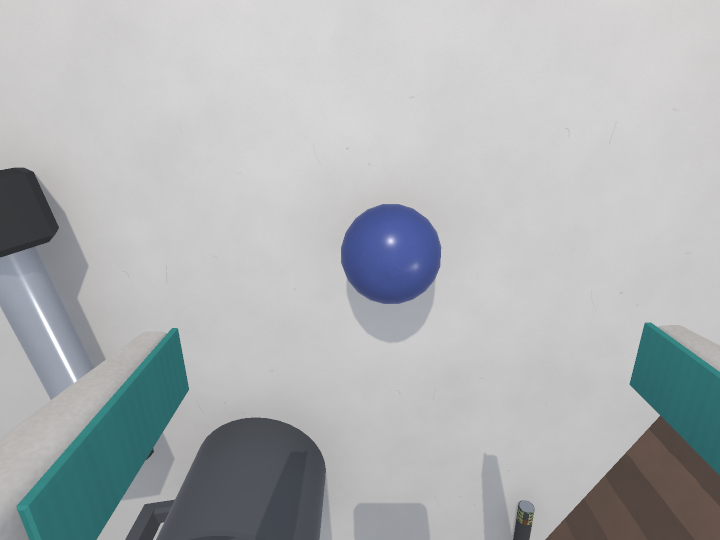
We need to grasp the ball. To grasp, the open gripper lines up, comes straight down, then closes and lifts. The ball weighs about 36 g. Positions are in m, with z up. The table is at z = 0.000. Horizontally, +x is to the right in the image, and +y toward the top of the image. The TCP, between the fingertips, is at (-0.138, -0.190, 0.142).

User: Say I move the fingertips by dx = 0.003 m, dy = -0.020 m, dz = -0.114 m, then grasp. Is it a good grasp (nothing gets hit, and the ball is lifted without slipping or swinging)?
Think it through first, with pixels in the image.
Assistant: Open fingertips: (288, 267) and (489, 264)
Their height above the table: 0.029 m
Way in: clear.
The fingers overlap it by 0.020 m from their tips.
Width at the pads: 0.047 m
Once gripped, the pads press on it about 10° from head-on.
Weight: about 36 g
Center of mass: (390, 254), 0.004 m horizontally from the middle of where it's gripped
The pads can hold that.
Answer: Yes.

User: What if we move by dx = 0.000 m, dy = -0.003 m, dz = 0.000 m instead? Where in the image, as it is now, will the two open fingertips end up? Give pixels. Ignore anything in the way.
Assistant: (187, 373) and (633, 367)
